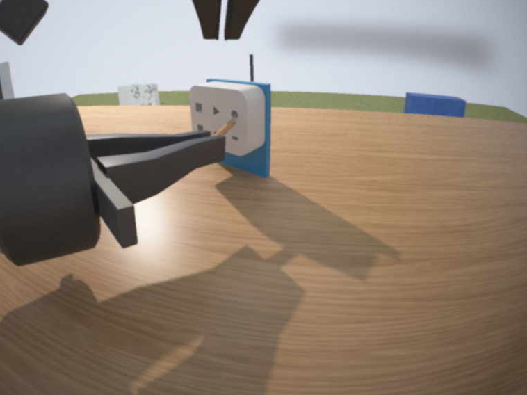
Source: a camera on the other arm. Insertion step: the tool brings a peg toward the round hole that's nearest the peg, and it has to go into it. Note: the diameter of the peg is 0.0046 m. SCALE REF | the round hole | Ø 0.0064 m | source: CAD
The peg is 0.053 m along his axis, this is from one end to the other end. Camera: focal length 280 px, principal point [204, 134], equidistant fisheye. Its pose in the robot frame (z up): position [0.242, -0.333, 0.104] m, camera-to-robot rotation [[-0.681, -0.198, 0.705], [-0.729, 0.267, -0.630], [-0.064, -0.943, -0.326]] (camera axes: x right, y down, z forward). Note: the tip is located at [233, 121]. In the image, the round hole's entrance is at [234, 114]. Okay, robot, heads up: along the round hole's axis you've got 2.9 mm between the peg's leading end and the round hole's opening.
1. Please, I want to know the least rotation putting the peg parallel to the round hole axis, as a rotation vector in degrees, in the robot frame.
[13, 0, -11]

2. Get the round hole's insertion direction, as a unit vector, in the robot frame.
[0.00, -1.00, 0.00]

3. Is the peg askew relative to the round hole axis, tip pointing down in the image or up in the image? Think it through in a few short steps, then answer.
Tip at [233, 121]
10 mm back along its center line: [225, 128]
If it were straight, that would be at [223, 125]
The difference has a component of 4.3 px down in the image
At about 1.53 px/mm, that's 4.3 / 1.53 = 2.8 mm
Its back end leans asin(2.8 / 10) = 16° that way, so its tip points up in the image
Final answer: up

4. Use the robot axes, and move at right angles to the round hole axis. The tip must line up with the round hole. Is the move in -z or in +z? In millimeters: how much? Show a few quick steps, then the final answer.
Move down in the image ≈ -4.2 mm, along [-0.39, 0.00, -0.92]
Move away from the camera ≈ -0.5 mm, along [0.92, 0.00, -0.39]
z: -4.2 × -0.92 + -0.5 × -0.39 = 4.1 mm
Final answer: 4.1 mm +z

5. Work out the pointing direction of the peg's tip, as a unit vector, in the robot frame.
[0.20, -0.96, 0.22]

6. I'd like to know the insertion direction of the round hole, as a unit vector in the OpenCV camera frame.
[0.73, -0.27, 0.63]

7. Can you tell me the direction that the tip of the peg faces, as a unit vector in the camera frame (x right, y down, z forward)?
[0.55, -0.50, 0.67]

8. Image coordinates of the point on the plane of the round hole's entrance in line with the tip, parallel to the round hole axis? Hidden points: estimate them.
[235, 120]
